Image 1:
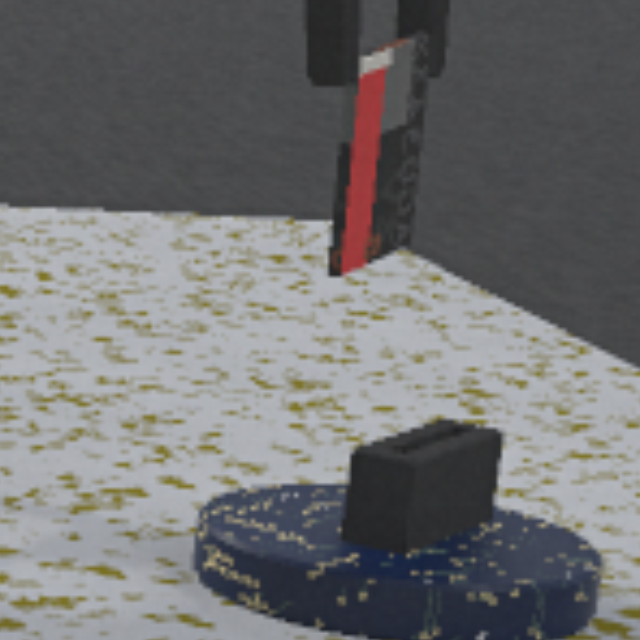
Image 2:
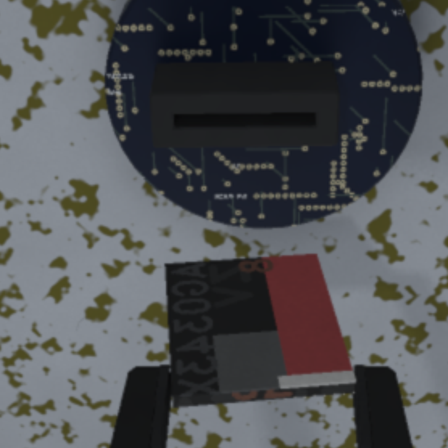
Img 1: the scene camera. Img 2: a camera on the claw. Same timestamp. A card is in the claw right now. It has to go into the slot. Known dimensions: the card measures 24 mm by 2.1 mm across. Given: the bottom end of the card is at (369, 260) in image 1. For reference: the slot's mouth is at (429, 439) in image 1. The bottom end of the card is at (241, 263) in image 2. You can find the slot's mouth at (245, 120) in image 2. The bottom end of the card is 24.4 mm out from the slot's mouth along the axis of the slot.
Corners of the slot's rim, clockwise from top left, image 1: (387, 449), (455, 426), (471, 429), (403, 452)
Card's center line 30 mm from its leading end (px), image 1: (389, 59)
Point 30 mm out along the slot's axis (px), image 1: (457, 237)
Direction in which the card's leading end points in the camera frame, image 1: [-0.01, 0.93, 0.36]
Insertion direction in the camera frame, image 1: [-0.06, 0.96, 0.28]
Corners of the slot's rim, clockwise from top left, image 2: (173, 114), (316, 113), (316, 126), (174, 128)
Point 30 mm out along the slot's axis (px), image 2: (245, 207)
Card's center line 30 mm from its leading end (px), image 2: (263, 385)
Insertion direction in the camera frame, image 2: [-0.02, -0.52, 0.85]
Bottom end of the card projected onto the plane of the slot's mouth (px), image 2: (241, 188)
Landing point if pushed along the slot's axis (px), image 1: (348, 421)

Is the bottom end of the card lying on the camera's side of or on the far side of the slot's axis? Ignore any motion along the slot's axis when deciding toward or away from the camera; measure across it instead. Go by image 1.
Far side

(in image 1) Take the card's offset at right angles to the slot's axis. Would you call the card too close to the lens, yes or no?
No

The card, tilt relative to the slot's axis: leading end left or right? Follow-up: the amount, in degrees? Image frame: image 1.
Right, 2 degrees

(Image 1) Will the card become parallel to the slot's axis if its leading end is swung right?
No

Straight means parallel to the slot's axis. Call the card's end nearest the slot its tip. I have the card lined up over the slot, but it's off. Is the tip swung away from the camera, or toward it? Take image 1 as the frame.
Away from the camera.

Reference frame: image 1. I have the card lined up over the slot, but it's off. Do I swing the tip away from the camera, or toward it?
Toward the camera.
